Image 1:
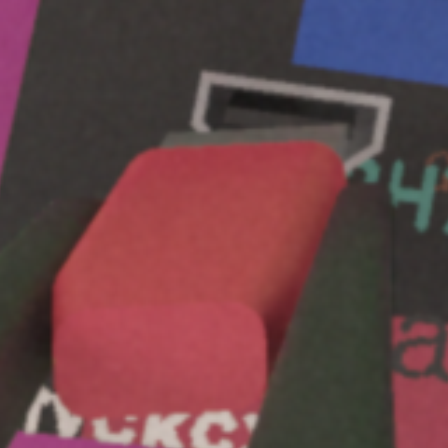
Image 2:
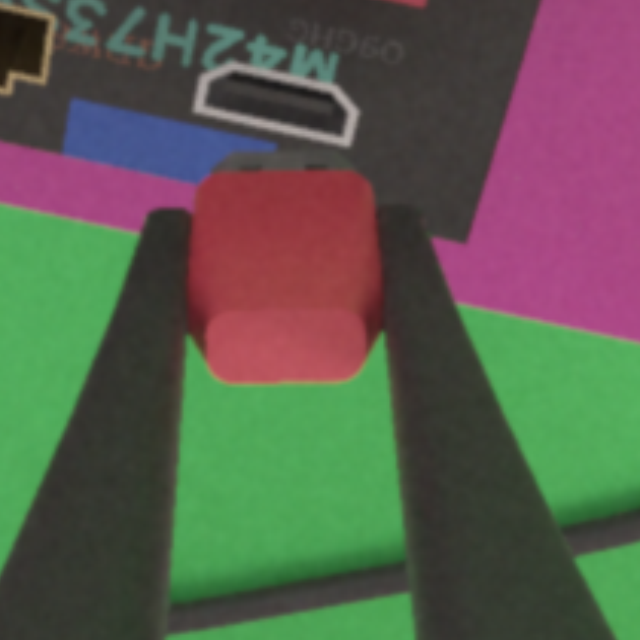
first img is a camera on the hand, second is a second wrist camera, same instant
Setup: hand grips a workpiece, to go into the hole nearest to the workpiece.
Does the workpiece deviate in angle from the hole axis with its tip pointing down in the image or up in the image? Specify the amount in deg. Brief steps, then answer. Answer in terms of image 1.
Tip at (258, 155)
30 mm back along its center line: (175, 329)
If it were straight, that would be at (230, 251)
The difference has a component of 77.6 px down in the image
At about 16.23 px/mm, that's 77.6 / 16.23 = 4.8 mm
Its rear end leans asin(4.8 / 30) = 9° that way, so its tip points up in the image
Final answer: 9 degrees up
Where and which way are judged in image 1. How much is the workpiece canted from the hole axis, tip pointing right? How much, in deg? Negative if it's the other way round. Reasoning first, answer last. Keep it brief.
Tip at (258, 155)
30 mm back along its center line: (175, 329)
If it were straight, that would be at (230, 251)
The difference has a component of 52.8 px left
At about 15.94 px/mm, that's 52.8 / 15.94 = 3.3 mm
Its rear end leans asin(3.3 / 30) = 6° that way, so its tip points right
Final answer: 6
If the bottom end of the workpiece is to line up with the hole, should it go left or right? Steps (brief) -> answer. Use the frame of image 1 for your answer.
Tip at (258, 155), hole at (289, 125)
Gap along the axis ≈ 12.3 mm
Pushed straight in, it lands at (267, 125)
Its miss has a component of 22.4 px left
Scale that way ≈ 11.83 px/mm
Offset = 22.4 / 11.83 = 1.9 mm
Final answer: right
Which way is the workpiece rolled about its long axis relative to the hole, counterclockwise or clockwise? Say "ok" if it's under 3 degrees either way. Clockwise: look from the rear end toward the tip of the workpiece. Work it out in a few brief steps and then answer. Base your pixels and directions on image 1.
Across its tip, its midline runs from (170, 160) to (346, 151)
Matched to the hole, that would run from (171, 141) to (345, 169)
So it's rolled about 12° counterclockwise
Final answer: counterclockwise
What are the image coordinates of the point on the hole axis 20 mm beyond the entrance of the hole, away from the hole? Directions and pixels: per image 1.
(277, 176)
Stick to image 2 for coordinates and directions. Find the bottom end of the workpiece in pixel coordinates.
(283, 170)
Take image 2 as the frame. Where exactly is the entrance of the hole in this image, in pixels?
(278, 101)
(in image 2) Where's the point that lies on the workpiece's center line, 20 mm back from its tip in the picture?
(284, 266)
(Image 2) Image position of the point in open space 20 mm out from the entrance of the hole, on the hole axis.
(254, 214)
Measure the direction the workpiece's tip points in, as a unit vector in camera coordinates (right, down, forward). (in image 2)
[-0.07, -0.44, 0.89]
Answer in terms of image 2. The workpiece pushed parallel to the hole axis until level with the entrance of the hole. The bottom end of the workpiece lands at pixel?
(296, 103)
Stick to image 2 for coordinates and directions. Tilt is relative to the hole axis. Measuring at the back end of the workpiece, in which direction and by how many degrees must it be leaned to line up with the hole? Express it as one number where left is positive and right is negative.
+5°
